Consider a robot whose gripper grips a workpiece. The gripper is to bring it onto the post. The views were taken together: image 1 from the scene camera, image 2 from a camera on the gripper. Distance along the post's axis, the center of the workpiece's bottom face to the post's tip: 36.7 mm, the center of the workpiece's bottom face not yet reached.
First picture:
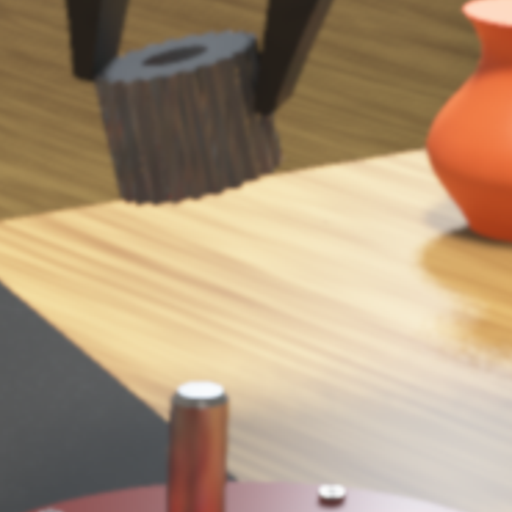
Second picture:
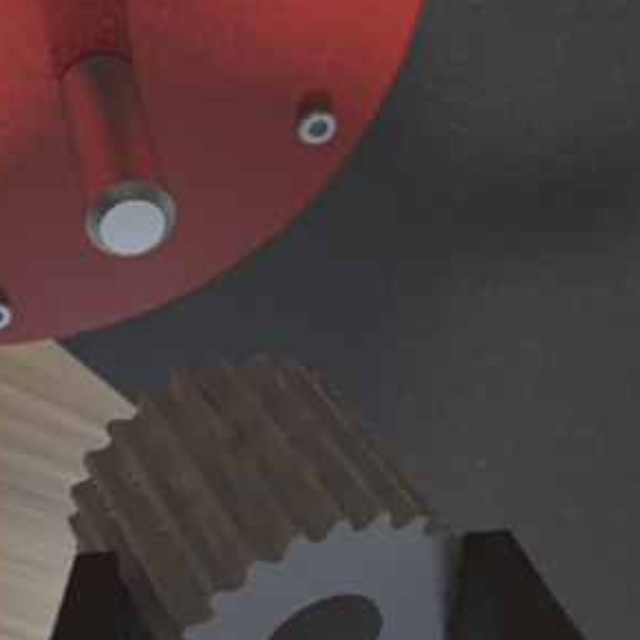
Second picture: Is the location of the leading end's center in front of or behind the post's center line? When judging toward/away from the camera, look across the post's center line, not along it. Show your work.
The second picture: leading end at (209, 478), post at (132, 227)
The first picture: leading end at (202, 178), post at (200, 390)
Let g be the gap along the axis, d the offset away from the second picture's camera, and s the offset to the right in the second picture
s ≈ 1.4 mm
In the second picture it looks 24.5 mm out along the axis: 0.61 g + 0.79 d - 0.01 s = 24.5
In the first picture it looks 35.7 mm out along the axis: 0.95 g + 0.31 d + 0.02 s = 35.7
Solving: g = 36.7 mm, d = 2.7 mm
So: Behind

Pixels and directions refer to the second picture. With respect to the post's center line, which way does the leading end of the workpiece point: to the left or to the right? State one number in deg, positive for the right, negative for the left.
-14
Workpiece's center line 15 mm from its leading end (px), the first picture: (183, 95)
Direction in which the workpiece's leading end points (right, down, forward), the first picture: [0.20, 0.97, 0.12]
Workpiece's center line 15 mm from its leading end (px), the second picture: (281, 586)
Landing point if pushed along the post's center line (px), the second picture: (148, 241)
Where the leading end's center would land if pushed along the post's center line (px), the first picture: (193, 385)

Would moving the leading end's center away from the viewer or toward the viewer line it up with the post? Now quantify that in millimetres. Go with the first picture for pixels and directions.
2.6 mm toward

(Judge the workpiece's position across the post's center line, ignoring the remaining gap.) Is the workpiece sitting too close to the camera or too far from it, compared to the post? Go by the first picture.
Too far
